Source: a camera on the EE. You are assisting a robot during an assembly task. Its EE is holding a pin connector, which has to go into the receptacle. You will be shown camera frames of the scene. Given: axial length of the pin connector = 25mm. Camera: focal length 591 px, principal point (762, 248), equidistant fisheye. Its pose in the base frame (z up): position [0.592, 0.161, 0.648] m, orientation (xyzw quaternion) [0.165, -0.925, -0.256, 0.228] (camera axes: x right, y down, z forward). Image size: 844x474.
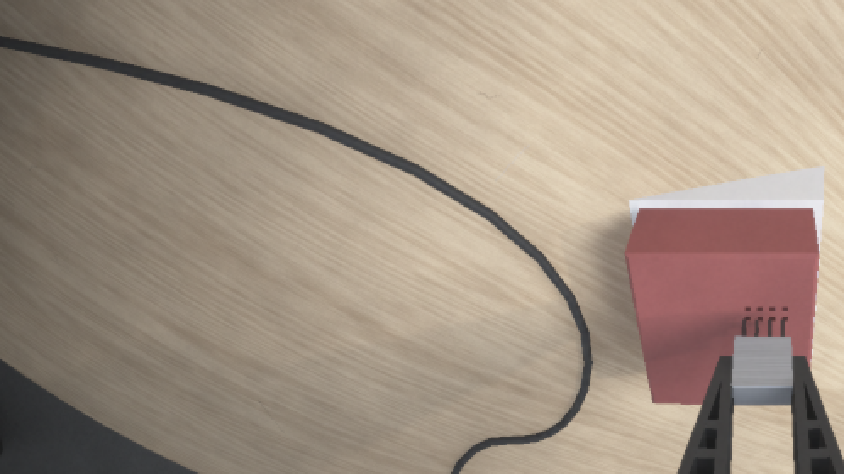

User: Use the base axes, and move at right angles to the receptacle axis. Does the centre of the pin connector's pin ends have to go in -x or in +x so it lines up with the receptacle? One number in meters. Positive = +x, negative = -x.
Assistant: -0.0004

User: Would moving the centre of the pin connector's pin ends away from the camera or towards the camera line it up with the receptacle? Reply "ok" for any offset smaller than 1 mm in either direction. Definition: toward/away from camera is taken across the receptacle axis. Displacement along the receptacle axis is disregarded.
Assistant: ok

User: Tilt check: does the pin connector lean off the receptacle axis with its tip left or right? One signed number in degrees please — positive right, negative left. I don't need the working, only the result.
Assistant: 0

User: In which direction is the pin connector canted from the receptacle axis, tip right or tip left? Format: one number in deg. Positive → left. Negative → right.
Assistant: 0

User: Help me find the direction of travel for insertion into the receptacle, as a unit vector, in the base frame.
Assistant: [-0.30, -0.15, -0.94]

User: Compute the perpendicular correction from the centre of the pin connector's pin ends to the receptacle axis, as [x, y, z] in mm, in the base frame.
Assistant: [-0.4, -0.7, 0.3]

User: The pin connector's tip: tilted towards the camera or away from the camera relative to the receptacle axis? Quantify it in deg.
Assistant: Towards, 3°

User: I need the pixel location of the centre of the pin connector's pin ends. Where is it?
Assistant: (763, 324)

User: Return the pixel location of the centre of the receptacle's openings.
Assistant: (765, 314)

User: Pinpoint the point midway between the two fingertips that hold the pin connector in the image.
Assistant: (762, 368)

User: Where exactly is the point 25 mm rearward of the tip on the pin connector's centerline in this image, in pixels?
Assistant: (762, 396)

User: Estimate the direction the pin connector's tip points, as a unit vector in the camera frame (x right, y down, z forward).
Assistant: [0.01, -0.62, 0.78]

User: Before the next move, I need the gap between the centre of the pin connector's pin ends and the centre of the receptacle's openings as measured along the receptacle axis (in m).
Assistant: 0.0038 m

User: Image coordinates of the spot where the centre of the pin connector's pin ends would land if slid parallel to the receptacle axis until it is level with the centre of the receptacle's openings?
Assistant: (763, 315)

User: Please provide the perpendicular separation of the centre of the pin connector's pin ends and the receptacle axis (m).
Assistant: 0.0008 m
